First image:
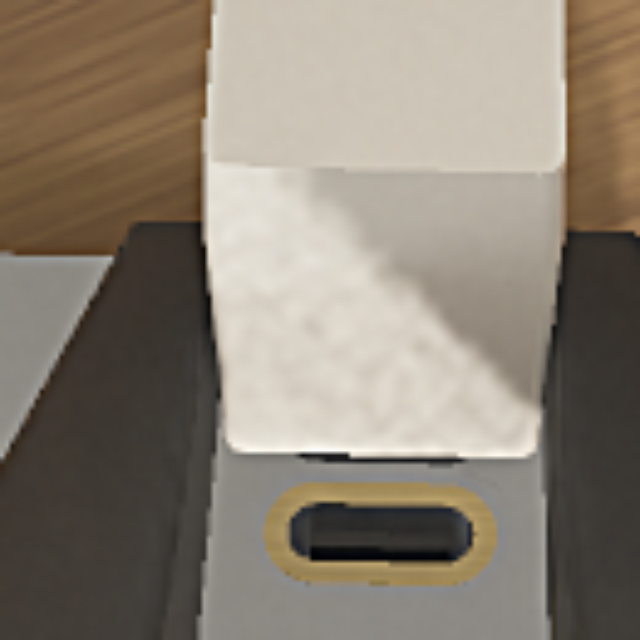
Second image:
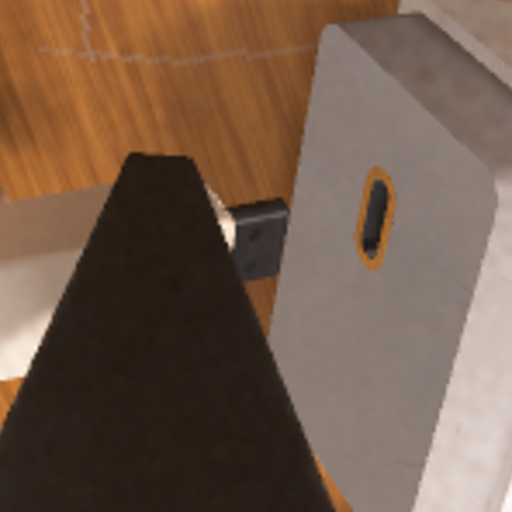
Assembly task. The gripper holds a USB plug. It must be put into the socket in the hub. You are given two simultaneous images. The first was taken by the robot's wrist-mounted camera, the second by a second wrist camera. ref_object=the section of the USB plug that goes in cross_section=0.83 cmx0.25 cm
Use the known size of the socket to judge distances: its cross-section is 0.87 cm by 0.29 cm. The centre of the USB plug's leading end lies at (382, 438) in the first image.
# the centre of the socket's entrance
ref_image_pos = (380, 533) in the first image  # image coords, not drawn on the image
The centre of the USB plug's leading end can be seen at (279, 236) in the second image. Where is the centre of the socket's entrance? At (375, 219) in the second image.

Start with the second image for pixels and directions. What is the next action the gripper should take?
It's lined up and straight, so slide it straight in.
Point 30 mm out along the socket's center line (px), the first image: (382, 219)
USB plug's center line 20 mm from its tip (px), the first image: (385, 215)
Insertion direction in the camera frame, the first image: [-0.03, 0.53, 0.85]
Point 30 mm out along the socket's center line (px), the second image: (70, 280)
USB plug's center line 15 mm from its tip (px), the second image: (124, 267)
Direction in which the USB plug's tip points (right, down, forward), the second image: [0.90, -0.15, 0.40]
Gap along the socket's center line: 10.1 mm
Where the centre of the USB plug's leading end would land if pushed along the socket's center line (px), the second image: (374, 217)
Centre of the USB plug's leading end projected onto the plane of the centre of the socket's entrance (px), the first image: (382, 530)
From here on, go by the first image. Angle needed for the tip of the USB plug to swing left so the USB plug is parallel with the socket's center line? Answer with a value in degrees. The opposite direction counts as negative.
-0.2
